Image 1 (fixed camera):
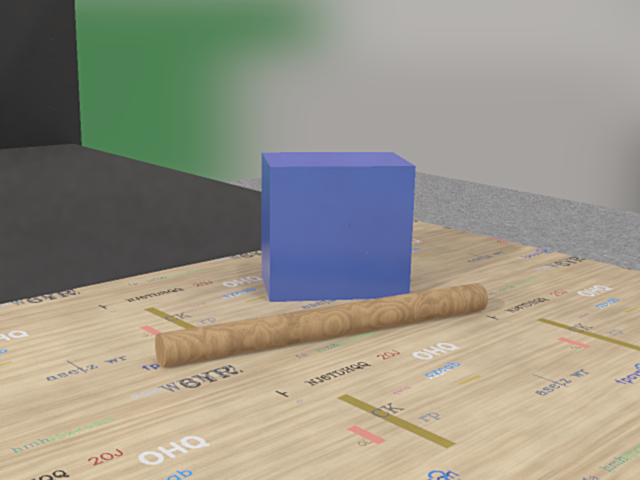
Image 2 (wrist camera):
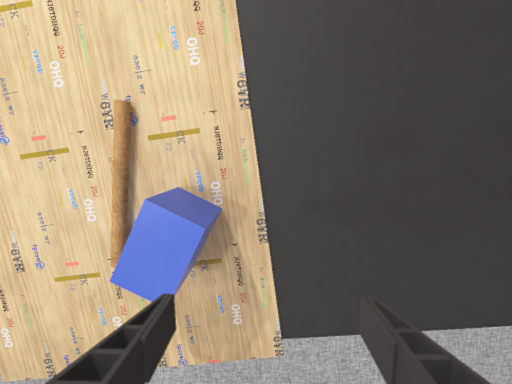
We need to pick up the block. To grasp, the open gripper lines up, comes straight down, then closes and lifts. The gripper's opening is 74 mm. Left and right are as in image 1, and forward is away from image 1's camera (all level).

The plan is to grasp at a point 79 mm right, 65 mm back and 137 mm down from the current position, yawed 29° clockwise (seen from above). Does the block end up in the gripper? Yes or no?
Yes
